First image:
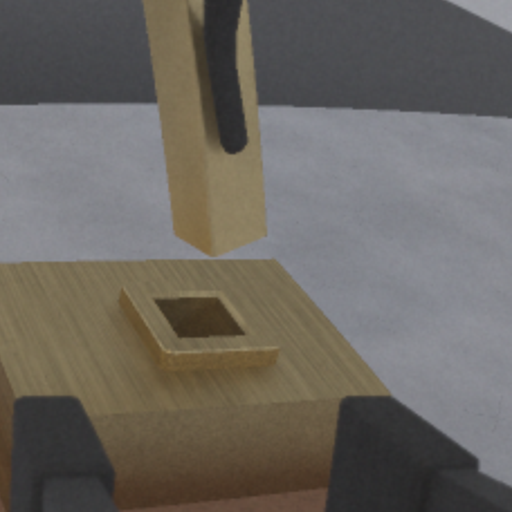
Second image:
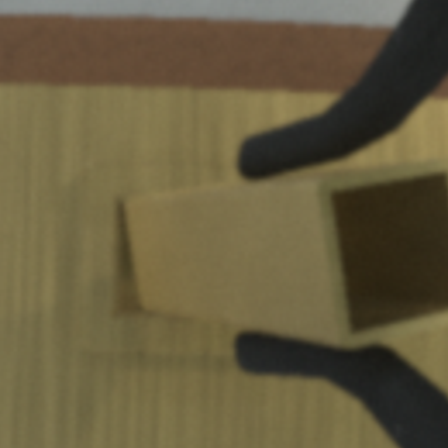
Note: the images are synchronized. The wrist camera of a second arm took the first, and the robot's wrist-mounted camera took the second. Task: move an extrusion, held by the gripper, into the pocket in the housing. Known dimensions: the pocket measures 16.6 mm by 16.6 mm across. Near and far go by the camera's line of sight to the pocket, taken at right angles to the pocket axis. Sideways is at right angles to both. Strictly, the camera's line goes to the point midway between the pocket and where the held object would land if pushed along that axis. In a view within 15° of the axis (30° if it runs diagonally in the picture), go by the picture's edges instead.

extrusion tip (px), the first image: (220, 234)
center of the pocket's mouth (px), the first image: (200, 313)
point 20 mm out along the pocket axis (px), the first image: (220, 234)
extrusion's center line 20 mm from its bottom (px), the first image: (212, 148)
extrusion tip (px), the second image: (184, 245)
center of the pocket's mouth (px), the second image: (174, 257)
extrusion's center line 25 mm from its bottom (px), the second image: (260, 247)
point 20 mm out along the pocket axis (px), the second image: (184, 246)
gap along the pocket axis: 20 mm
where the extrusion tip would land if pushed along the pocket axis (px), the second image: (174, 257)
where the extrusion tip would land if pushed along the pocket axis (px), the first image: (200, 313)

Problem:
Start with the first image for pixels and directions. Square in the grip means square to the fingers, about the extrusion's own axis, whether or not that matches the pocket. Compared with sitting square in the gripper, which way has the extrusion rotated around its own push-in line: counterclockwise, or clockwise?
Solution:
It has rotated counterclockwise, by 13 degrees.

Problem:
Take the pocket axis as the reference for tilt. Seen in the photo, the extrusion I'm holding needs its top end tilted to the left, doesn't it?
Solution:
No

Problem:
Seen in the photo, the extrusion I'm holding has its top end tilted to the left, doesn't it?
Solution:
Yes

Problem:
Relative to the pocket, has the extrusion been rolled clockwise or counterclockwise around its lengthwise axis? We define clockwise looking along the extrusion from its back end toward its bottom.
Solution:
counterclockwise

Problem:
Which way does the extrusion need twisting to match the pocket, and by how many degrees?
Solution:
Clockwise, 12°
